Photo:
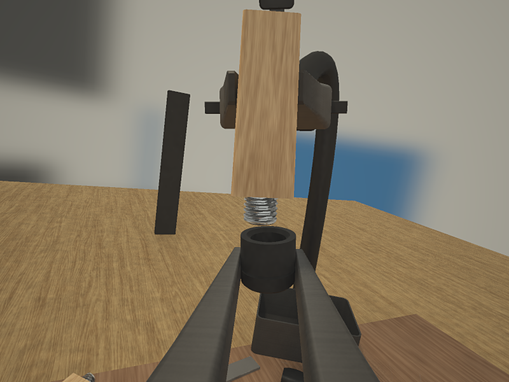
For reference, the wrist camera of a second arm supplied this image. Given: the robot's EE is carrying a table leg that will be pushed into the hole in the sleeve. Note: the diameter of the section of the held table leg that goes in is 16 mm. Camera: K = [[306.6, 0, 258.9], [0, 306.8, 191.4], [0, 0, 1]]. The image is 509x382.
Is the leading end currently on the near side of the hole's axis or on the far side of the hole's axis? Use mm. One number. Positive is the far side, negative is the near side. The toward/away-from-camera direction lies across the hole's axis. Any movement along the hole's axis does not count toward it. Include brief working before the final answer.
Leading end at (259, 220), hole at (268, 234)
Gap along the axis ≈ 6.6 mm
Pushed straight in, it lands at (259, 234)
Its miss has a component of 0.2 px to the far side
Scale that way ≈ 0.71 px/mm
Offset = 0.2 / 0.71 = 0.3 mm
=> 0.3

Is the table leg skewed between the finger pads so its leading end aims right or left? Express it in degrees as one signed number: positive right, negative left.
-3

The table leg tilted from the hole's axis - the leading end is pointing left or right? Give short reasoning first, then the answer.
Leading end at (259, 220)
50 mm back along its center line: (265, 110)
If it were straight, that would be at (260, 110)
The difference has a component of 5.5 px right
At about 2.29 px/mm, that's 5.5 / 2.29 = 2.4 mm
Its back end leans asin(2.4 / 50) = 3° that way, so its leading end points left
=> Left

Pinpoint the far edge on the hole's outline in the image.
(268, 228)

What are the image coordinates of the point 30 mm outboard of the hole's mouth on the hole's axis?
(268, 171)

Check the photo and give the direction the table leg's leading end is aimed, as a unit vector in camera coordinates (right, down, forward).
[-0.05, 0.98, 0.20]
